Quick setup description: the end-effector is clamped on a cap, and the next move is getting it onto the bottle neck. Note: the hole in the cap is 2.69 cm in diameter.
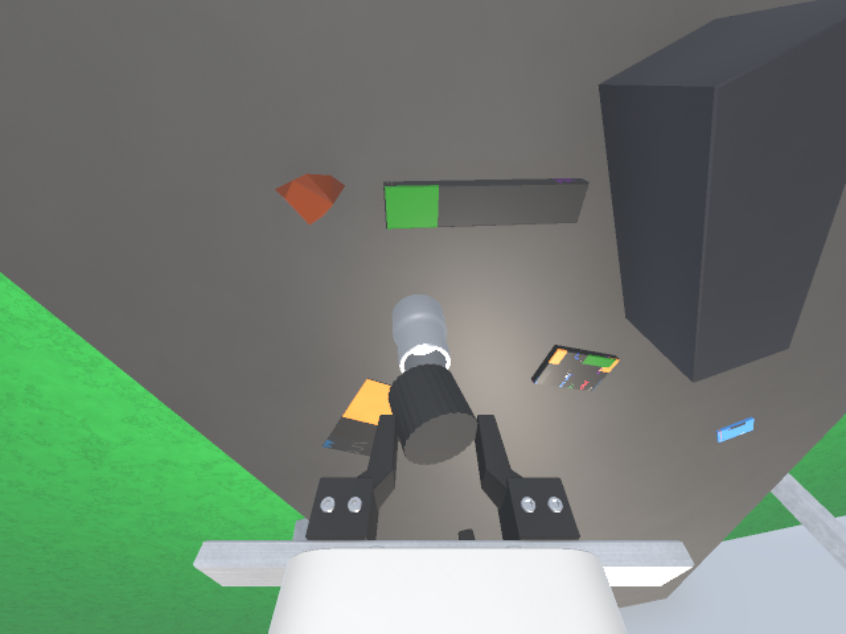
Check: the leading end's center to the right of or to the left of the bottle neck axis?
Left
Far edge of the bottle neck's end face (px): x=427, y=381
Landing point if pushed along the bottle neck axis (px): x=418, y=367
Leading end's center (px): x=421, y=389
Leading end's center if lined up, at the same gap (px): x=428, y=386
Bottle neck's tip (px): x=425, y=364

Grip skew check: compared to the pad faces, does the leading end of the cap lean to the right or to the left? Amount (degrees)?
18° left

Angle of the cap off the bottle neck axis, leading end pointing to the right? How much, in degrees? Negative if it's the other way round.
-12
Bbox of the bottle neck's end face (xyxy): [400, 345, 450, 381]
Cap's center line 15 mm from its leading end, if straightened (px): x=425, y=417
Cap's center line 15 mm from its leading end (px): x=432, y=415
